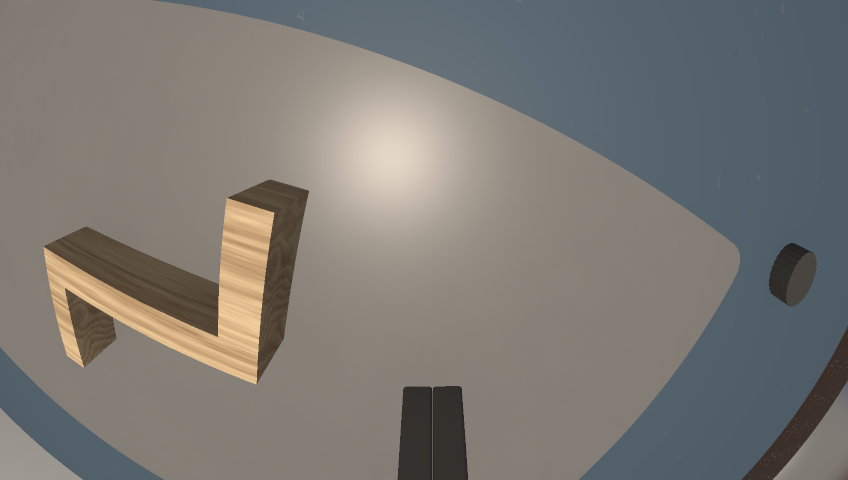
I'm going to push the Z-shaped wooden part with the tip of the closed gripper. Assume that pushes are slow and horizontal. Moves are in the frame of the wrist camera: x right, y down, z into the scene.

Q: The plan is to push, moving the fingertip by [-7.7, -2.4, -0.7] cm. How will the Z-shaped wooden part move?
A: It slides along with almost no turn.

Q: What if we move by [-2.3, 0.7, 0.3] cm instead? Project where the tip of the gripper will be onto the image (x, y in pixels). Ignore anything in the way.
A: [371, 407]

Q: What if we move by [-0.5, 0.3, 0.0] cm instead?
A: [420, 403]

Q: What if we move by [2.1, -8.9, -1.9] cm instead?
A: [501, 139]

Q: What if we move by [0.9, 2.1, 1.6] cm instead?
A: [451, 423]

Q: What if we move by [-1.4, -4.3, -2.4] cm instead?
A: [385, 292]
